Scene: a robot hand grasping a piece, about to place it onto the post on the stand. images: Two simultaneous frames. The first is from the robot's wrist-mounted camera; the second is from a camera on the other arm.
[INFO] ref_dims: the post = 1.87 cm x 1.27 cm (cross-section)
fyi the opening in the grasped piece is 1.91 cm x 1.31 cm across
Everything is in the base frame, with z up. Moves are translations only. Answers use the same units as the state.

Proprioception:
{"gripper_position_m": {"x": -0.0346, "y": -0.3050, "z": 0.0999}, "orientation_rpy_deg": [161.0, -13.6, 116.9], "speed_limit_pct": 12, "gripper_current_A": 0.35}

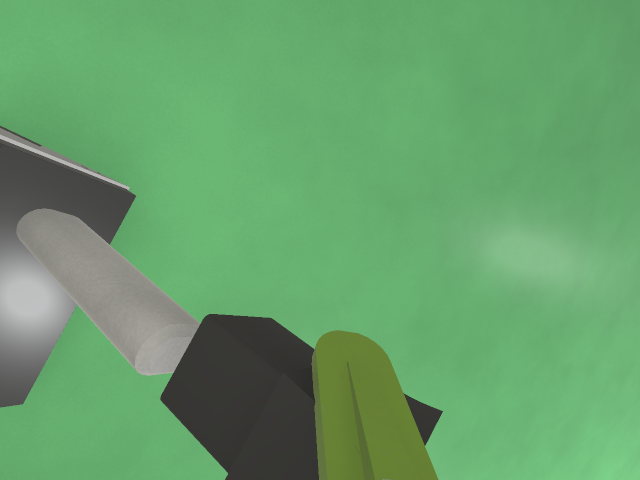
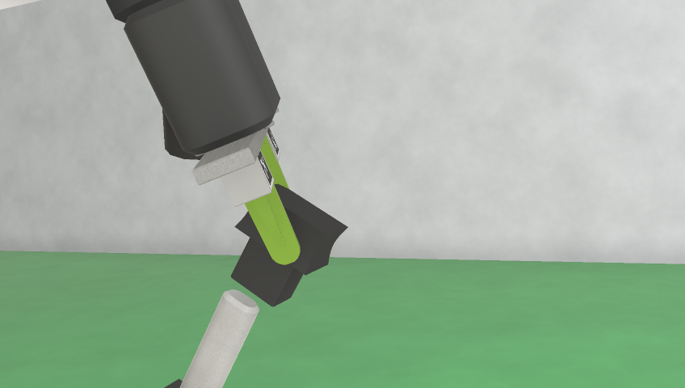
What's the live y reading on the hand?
-0.3050 m
